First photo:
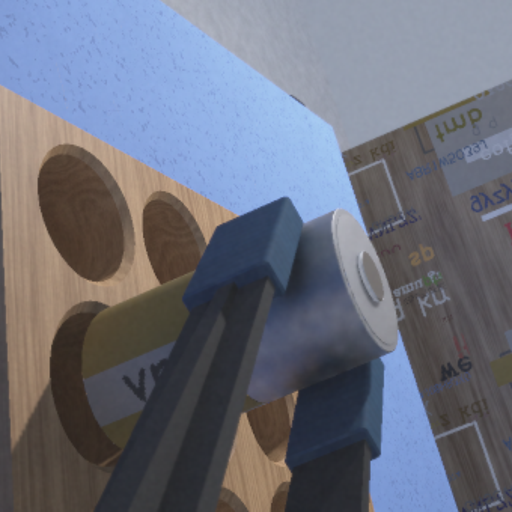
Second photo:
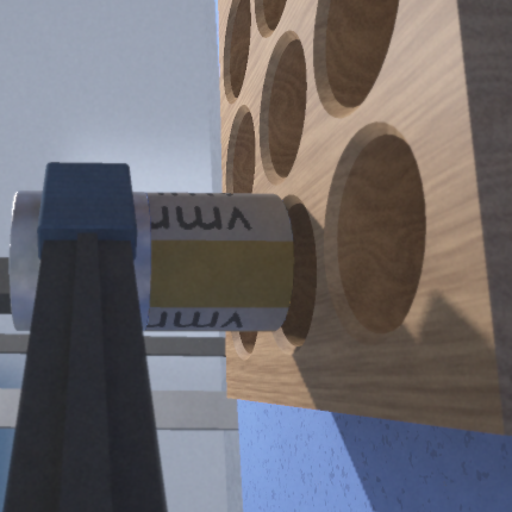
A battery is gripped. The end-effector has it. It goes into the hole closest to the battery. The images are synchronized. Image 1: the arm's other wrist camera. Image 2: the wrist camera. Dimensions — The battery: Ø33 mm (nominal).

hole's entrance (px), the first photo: [107, 383]
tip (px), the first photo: [128, 378]
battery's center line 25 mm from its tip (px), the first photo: [224, 337]
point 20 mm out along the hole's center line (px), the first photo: [185, 350]
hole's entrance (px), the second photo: [287, 274]
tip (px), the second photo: [272, 262]
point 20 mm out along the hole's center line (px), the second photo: [204, 272]
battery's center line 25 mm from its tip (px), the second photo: [169, 261]
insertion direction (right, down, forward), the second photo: [1.00, 0.02, 0.05]
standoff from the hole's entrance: 3.5 mm
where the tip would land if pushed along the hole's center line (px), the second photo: [286, 262]
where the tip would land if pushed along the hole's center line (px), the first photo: [114, 383]
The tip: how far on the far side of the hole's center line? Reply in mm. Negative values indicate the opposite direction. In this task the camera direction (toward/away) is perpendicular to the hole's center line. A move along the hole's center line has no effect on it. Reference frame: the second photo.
+0.5
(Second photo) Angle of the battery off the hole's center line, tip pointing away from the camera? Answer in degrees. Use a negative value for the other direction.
0
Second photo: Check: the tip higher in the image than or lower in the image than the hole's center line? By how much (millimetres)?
2.7 mm higher
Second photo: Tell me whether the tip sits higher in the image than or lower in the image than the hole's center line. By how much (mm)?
2.7 mm higher
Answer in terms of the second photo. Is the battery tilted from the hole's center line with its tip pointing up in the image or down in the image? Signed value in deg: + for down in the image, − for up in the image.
-1
